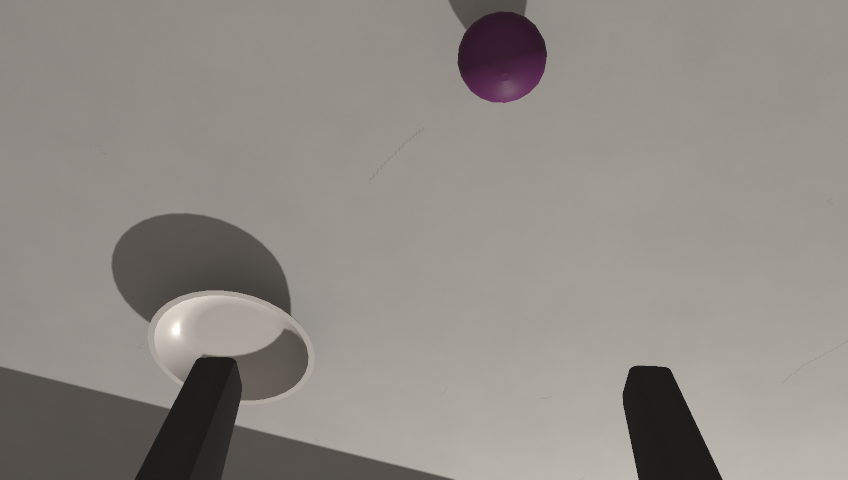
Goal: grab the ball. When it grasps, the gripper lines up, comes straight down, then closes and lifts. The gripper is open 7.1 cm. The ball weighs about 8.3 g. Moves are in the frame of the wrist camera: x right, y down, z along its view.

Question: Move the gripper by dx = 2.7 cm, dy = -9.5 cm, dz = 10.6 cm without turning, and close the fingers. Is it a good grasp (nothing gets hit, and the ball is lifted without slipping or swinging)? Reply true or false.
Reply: true
